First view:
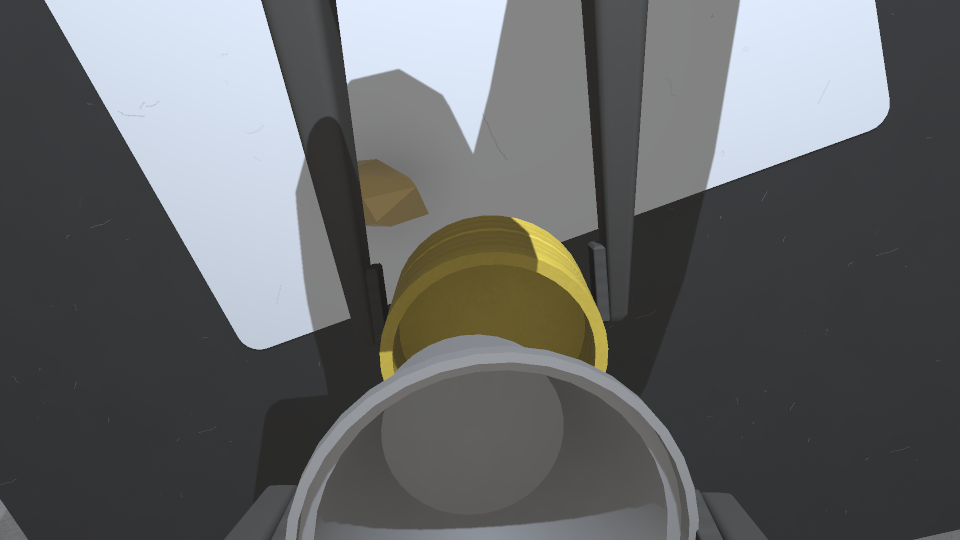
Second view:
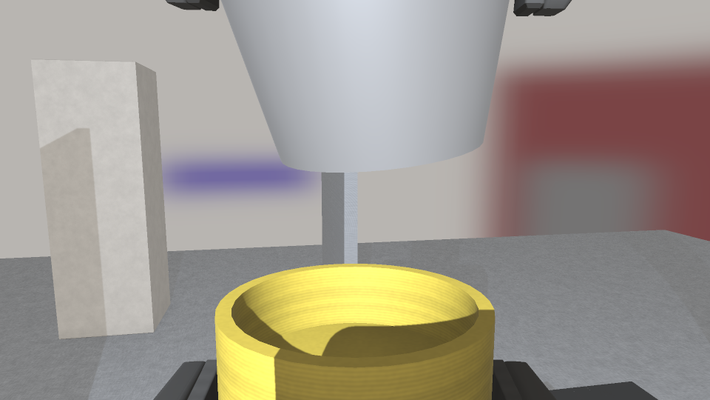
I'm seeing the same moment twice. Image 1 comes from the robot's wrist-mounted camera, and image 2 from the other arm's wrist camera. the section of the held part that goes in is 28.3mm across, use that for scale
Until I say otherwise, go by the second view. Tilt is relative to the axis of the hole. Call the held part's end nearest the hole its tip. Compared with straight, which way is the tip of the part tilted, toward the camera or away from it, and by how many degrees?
Away from the camera, 10°
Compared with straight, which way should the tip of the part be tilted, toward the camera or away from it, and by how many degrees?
Toward the camera, 10°
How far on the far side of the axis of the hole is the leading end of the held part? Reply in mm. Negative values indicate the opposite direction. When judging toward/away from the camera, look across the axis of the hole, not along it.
-2.1
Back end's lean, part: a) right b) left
b
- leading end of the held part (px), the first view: [473, 428]
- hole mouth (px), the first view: [494, 359]
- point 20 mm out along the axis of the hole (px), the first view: [498, 424]
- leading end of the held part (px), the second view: [380, 146]
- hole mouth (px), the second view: [354, 300]
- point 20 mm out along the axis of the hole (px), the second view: [354, 170]
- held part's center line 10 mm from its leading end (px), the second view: [373, 73]
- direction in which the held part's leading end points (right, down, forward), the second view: [0.11, 0.95, 0.30]
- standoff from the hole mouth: 23.6 mm
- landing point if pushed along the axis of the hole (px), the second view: [379, 305]
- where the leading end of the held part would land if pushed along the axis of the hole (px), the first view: [473, 350]
